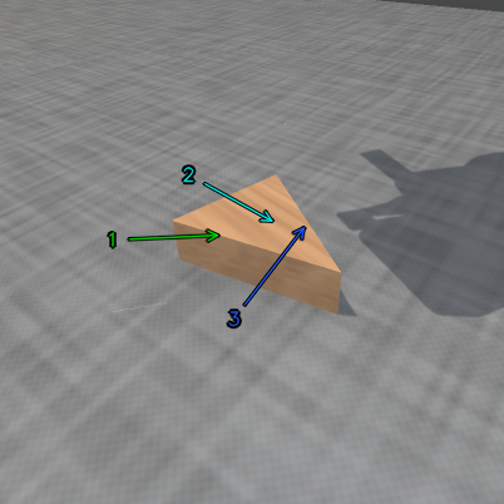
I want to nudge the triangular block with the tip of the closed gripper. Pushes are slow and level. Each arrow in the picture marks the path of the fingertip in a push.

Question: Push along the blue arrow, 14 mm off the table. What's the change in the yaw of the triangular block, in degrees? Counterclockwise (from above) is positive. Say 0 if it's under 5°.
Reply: 47
